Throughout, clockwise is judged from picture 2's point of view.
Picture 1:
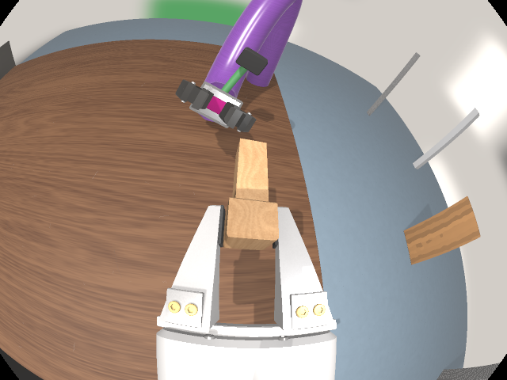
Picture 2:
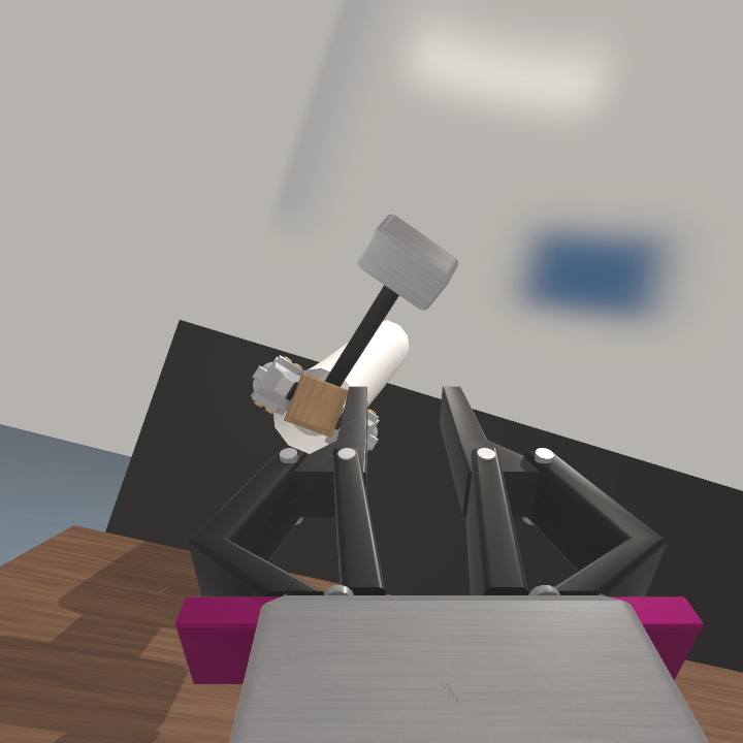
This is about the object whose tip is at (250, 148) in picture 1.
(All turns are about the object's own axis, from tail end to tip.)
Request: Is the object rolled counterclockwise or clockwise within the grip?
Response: Counterclockwise
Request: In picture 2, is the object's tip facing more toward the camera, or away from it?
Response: Toward
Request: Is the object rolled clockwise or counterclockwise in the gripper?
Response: Counterclockwise
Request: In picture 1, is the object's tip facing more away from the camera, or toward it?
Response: Away
